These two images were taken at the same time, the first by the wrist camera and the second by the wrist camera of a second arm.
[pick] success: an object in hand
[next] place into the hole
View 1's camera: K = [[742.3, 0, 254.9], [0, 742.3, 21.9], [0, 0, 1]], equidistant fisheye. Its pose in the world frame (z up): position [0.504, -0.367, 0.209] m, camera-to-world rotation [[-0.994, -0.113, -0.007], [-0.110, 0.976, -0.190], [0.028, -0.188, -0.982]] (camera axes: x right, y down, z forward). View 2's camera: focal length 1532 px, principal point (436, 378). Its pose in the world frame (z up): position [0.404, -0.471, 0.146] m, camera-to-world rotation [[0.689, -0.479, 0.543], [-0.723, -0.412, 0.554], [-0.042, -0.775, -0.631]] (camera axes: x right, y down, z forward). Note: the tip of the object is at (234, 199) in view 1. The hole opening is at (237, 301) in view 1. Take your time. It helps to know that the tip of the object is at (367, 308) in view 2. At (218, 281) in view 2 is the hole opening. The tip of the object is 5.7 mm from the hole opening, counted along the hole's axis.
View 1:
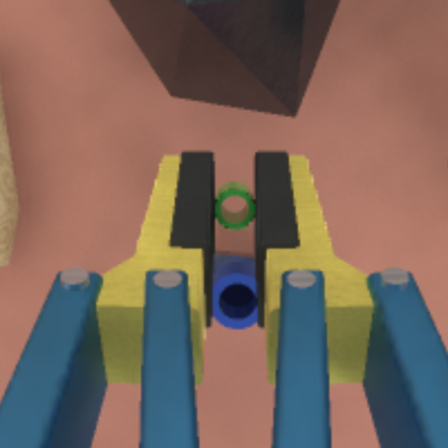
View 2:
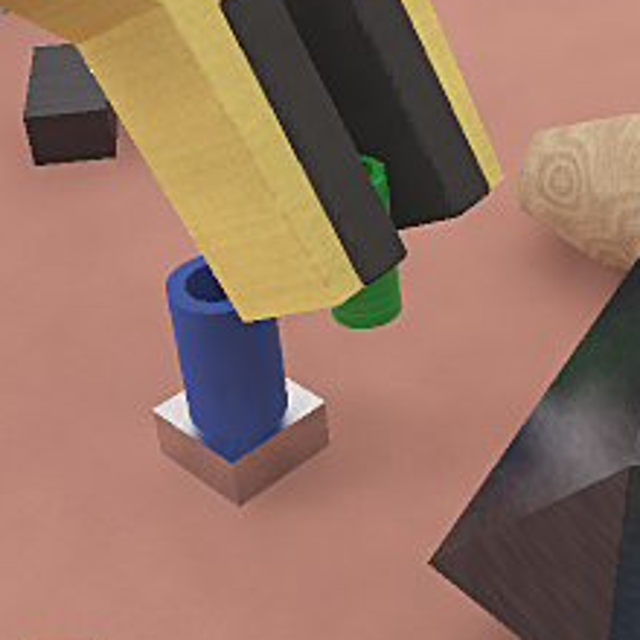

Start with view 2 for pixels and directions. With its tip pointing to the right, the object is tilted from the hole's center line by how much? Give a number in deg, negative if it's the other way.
2.4

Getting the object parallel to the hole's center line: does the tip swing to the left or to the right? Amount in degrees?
2.4° left

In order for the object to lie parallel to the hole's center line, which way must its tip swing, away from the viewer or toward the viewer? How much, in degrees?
2.2° away

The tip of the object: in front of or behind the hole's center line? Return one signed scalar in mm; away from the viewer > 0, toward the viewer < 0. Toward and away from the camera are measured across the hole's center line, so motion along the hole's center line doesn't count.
-17.5

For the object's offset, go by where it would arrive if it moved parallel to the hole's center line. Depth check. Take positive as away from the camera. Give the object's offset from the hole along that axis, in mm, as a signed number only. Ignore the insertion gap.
-17.5
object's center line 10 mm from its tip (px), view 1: (234, 204)
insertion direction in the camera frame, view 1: [-0.03, 0.19, 0.98]
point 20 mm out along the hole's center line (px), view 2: (197, 149)
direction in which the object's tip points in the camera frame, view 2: [0.09, 0.79, 0.60]
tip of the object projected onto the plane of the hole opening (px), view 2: (370, 345)
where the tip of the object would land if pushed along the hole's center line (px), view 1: (234, 198)
